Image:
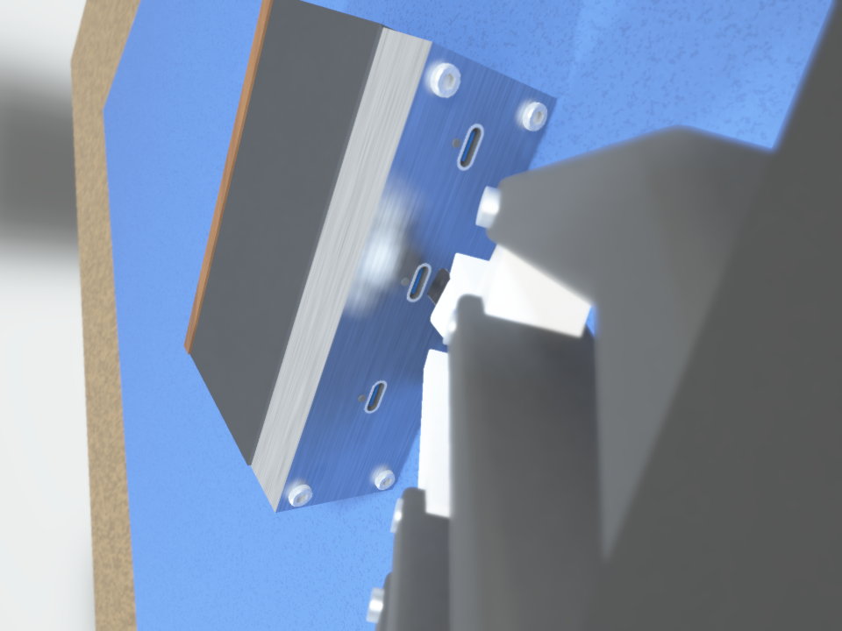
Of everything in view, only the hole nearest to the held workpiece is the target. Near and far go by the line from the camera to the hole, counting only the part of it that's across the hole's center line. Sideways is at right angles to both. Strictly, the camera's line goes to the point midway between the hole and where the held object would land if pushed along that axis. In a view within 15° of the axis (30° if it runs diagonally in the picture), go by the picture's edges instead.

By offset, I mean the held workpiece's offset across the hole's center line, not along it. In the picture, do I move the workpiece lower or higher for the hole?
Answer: Move it lower in the picture.

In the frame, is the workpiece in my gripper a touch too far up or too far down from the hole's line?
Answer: up

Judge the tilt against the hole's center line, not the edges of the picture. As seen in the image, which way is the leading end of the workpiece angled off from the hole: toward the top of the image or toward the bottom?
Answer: top
